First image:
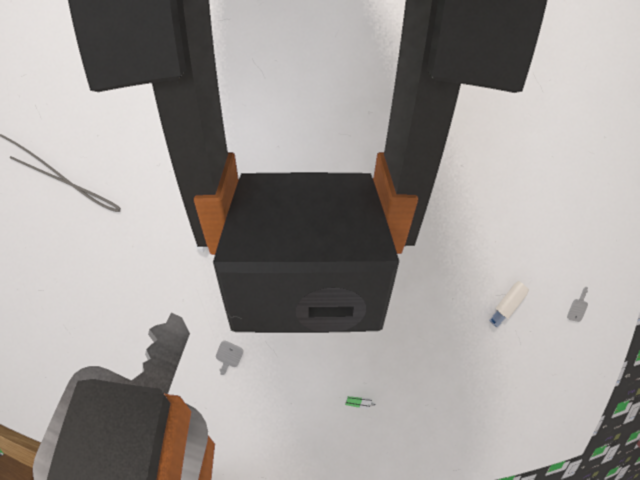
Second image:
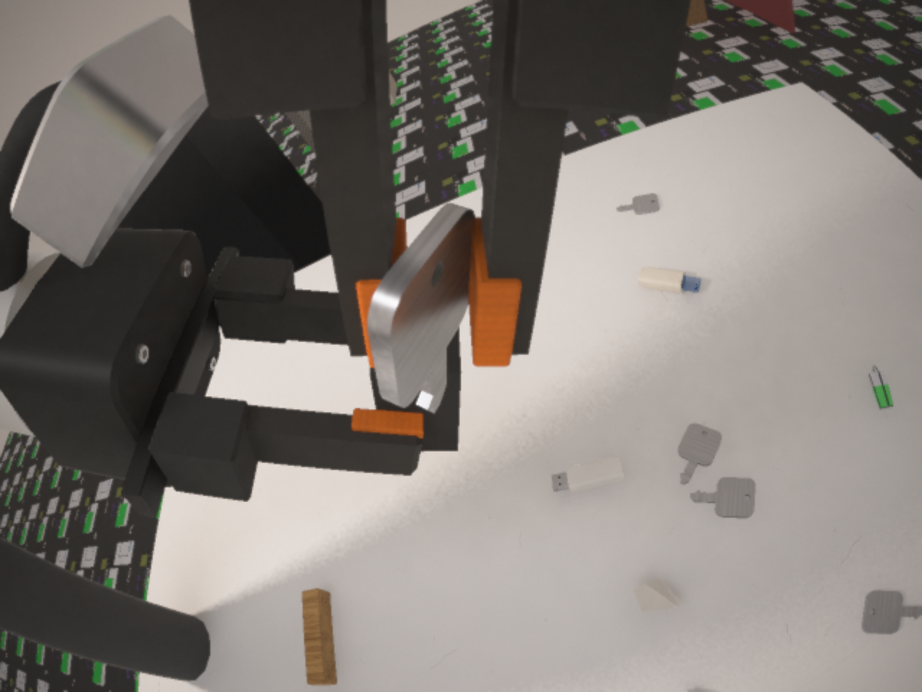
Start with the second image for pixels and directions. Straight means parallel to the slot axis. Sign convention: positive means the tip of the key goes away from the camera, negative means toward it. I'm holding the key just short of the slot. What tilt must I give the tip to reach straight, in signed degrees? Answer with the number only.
-6

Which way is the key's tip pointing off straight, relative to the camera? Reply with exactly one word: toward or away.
away

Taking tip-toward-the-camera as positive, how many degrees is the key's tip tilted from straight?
-6 degrees

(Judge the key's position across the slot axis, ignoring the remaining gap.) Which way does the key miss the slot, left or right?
right

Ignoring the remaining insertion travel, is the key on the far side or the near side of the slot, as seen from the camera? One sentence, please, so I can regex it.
It is on the near side.

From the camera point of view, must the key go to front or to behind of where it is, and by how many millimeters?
To behind, 34 mm

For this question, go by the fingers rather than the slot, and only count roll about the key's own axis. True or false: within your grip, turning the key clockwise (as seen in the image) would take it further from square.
True

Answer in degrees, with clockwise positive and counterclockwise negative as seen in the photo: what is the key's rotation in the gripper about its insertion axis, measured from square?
+27°

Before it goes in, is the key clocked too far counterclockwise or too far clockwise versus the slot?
clockwise

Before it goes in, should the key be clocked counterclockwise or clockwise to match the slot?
counterclockwise
